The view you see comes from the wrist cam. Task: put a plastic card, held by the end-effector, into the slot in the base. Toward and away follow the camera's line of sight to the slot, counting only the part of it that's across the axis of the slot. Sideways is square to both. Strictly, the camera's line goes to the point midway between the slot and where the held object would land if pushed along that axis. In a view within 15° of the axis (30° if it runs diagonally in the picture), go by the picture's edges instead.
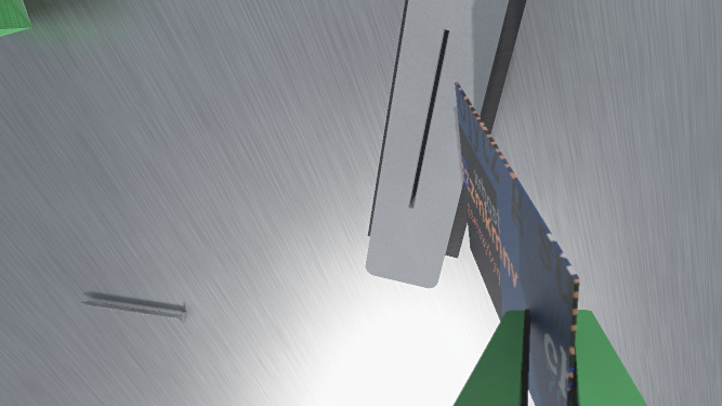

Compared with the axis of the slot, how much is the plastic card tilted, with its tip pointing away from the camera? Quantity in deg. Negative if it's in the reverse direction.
0
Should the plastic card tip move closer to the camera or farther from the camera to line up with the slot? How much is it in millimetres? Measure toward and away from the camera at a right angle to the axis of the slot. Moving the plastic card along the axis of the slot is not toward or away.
Closer, 6.6 mm
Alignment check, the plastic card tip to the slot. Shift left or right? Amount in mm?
Left, 14.3 mm
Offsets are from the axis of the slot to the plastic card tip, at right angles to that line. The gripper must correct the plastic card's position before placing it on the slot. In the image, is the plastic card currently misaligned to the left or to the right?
To the right
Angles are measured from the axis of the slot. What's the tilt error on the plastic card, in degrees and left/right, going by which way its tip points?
19° left
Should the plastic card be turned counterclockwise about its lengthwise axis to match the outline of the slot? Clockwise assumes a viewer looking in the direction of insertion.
No
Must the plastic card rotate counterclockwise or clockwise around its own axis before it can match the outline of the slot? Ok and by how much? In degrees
Clockwise, 18°
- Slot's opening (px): [427, 126]
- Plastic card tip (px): [464, 173]
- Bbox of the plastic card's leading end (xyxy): [454, 86, 472, 244]
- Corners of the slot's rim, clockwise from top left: [443, 33], [448, 34], [413, 205], [409, 204]
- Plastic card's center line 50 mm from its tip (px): [513, 275]
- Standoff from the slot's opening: 8.4 mm
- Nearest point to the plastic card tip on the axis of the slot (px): [423, 135]
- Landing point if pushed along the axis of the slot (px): [466, 163]
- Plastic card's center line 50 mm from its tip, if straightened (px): [446, 258]
